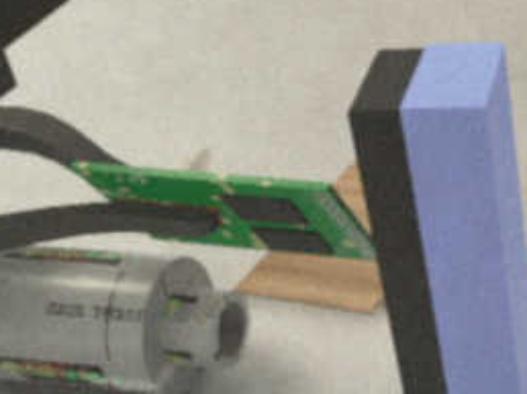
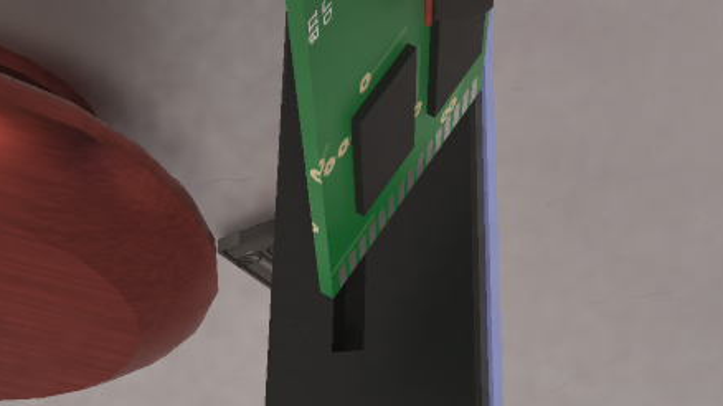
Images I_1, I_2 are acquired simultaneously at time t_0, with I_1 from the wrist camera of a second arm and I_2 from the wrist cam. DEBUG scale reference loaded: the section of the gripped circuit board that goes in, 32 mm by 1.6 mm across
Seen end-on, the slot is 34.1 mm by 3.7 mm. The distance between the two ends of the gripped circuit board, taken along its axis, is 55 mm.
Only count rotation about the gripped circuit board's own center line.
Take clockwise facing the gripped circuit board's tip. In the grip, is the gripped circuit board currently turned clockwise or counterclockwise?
Counterclockwise

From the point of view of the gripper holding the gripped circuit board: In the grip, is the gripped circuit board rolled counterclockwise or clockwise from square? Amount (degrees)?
31 degrees clockwise

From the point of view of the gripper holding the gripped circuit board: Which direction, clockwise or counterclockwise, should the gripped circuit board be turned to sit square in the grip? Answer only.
Counterclockwise
